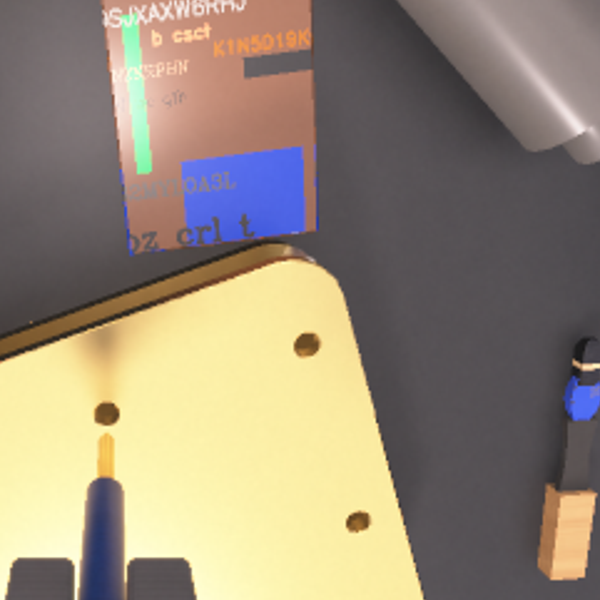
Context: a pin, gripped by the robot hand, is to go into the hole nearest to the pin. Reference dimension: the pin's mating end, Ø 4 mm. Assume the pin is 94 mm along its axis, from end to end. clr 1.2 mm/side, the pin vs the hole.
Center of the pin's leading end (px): [107, 432]
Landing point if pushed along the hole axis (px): [106, 421]
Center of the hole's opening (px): [106, 414]
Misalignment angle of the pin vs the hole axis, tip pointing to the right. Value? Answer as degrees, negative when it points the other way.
1.0
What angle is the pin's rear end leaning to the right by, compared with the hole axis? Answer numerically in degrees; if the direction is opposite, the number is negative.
-1.0
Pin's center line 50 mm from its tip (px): [104, 524]
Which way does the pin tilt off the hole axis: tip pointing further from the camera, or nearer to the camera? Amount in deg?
Further, 2.0°
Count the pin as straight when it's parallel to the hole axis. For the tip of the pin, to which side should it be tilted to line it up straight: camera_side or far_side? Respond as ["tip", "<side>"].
["tip", "camera_side"]
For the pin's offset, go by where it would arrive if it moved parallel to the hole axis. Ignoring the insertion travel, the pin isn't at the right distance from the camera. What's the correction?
Bring it closer to the camera.
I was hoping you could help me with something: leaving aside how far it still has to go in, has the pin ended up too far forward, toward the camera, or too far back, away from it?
back
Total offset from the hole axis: 0.002 m
